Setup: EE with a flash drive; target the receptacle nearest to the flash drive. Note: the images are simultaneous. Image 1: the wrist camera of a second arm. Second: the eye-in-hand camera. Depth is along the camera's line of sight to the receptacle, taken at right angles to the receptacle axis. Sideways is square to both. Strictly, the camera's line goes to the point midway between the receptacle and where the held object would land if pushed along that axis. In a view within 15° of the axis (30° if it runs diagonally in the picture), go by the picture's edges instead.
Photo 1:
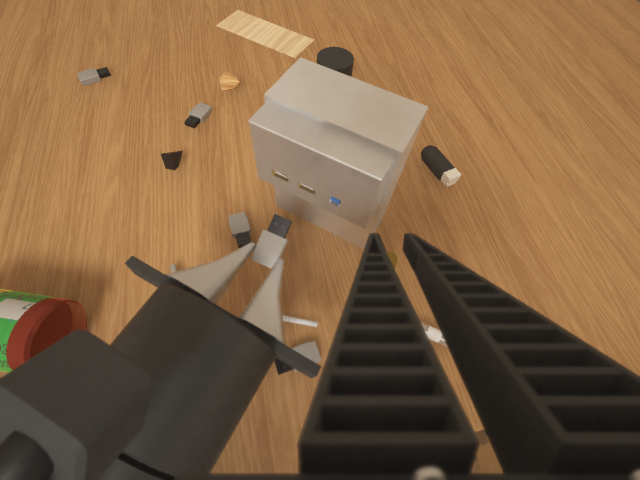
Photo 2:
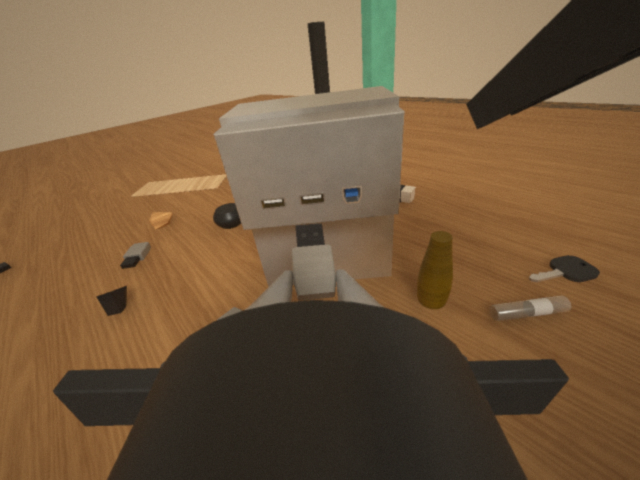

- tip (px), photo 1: (283, 217)
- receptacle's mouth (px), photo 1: (307, 188)
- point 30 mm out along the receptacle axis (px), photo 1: (284, 220)
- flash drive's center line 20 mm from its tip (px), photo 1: (271, 246)
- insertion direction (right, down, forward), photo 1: [0.47, -0.76, 0.45]
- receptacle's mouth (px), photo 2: (312, 199)
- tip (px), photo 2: (308, 226)
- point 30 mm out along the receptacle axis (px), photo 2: (311, 229)
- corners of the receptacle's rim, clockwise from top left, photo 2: (300, 196), (323, 194), (324, 202), (301, 204)
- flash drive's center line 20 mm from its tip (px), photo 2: (313, 266)
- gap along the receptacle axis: 0.0284 m
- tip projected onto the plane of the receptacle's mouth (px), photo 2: (309, 198)
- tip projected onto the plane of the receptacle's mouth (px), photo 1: (305, 187)
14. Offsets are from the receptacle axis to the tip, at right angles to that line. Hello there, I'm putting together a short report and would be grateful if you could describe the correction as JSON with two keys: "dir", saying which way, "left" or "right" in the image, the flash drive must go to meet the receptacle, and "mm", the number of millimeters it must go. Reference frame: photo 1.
{"dir": "right", "mm": 1.4}
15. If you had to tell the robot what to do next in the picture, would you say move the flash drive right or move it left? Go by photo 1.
I'd say move it right.
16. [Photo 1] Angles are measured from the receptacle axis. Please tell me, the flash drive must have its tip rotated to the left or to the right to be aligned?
To the right.
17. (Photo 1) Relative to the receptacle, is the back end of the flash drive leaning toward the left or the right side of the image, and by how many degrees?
Toward the right side, 12 degrees
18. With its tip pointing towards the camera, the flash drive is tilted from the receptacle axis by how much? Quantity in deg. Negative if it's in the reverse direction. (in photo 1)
24
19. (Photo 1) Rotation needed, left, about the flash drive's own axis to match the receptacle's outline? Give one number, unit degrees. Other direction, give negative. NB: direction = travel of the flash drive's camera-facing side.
6
